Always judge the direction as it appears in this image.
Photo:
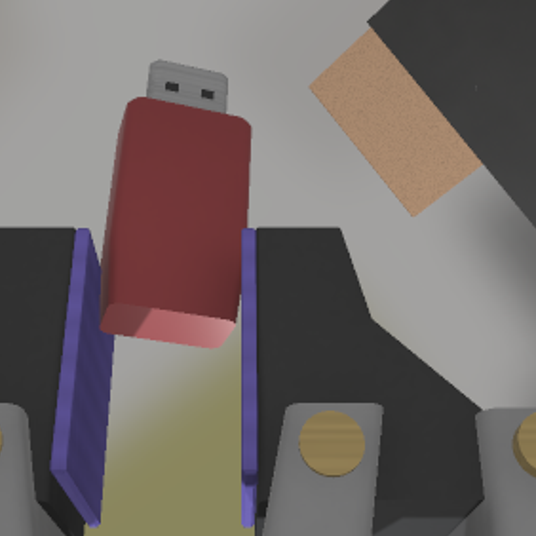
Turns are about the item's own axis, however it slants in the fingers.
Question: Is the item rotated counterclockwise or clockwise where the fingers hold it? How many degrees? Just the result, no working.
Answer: Clockwise, 16.2°
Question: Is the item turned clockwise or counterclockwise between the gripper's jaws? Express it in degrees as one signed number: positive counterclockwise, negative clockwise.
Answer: -16.2
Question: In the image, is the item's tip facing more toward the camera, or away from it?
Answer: Away
